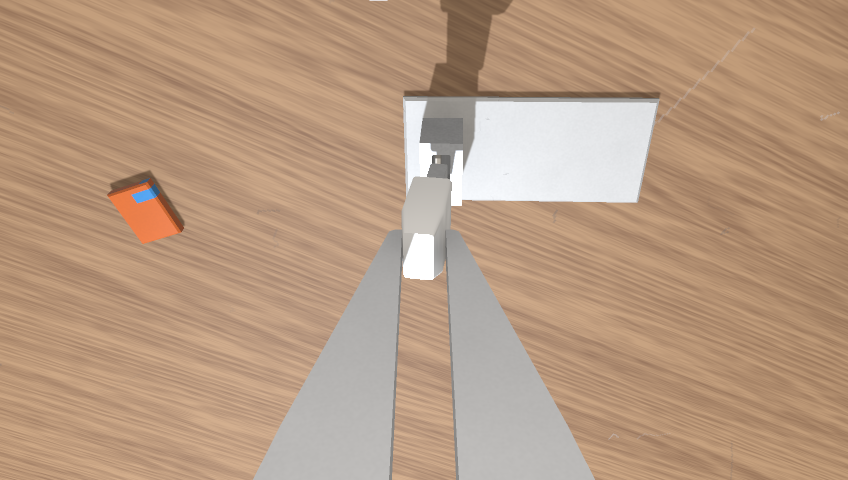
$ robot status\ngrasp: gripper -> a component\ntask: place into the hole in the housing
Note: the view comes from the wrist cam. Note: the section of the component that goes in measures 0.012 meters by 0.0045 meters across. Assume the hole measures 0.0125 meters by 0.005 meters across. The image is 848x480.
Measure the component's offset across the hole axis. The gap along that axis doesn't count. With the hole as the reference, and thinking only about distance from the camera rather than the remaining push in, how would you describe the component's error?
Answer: Closer to the camera than the target
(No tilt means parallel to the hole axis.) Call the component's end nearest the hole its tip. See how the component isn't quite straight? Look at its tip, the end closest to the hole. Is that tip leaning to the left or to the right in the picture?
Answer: Right
